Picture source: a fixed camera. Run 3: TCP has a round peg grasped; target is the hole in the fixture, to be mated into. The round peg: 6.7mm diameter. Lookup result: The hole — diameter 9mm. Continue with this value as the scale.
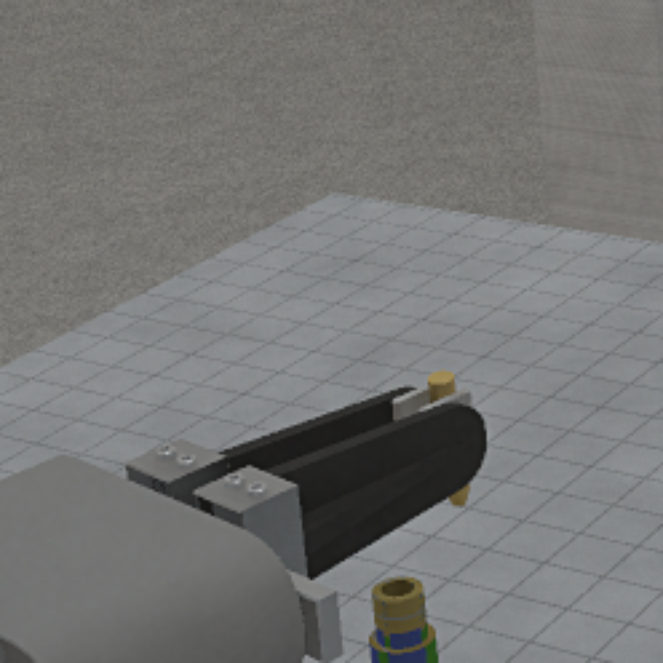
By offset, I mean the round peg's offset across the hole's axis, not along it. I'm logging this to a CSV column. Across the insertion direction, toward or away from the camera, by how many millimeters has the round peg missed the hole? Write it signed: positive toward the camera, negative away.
8
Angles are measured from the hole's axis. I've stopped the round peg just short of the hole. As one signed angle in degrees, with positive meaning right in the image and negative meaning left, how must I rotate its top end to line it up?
3°
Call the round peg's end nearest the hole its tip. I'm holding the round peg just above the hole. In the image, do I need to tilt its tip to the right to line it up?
No
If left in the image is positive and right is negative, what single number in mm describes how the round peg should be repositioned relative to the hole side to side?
+18 mm
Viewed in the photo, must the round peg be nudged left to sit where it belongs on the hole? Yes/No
Yes
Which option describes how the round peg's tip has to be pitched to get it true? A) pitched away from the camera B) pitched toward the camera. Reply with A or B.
B
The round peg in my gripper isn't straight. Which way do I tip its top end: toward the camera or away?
Away from the camera.
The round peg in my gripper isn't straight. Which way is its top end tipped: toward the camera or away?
Toward the camera.
